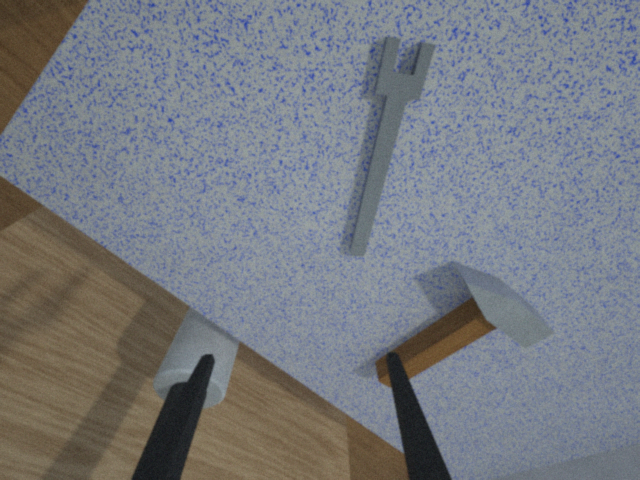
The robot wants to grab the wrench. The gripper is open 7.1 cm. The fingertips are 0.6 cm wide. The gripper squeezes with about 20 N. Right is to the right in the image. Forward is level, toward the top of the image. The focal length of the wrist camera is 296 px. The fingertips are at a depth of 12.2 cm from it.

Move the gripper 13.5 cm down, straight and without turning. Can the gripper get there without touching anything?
Yes
